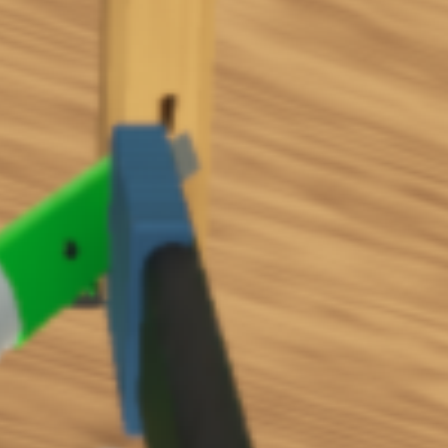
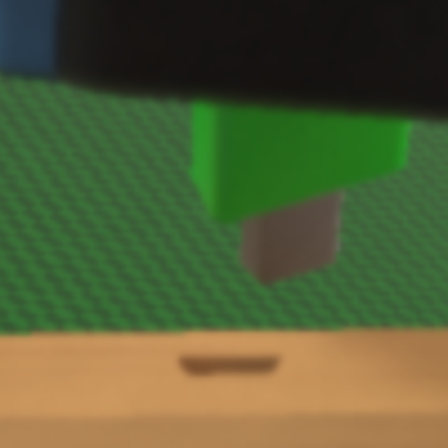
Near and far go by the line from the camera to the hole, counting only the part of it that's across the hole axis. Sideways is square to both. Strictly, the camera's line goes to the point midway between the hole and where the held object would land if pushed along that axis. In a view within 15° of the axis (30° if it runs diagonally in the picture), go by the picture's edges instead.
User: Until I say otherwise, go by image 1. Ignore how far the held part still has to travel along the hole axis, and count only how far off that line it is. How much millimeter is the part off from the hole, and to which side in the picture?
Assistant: 0.7 mm to the right
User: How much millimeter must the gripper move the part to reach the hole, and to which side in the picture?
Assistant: 0.7 mm to the left
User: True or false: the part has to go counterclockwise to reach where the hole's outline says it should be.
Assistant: False.
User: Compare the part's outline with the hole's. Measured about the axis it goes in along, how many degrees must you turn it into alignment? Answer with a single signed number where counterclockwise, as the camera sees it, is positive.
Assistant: -22 degrees
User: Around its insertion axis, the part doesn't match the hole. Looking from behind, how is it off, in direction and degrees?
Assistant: Counter-clockwise by 22°
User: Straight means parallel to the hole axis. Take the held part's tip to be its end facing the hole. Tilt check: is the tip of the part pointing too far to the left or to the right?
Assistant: right
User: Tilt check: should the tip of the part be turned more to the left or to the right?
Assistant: left
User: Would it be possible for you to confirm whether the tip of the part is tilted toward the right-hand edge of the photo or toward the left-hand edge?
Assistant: It is tilted toward the right-hand edge.
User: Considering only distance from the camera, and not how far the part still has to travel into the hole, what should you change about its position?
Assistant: Move it closer to the camera
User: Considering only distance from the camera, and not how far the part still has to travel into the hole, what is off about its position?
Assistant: It is too far from the camera
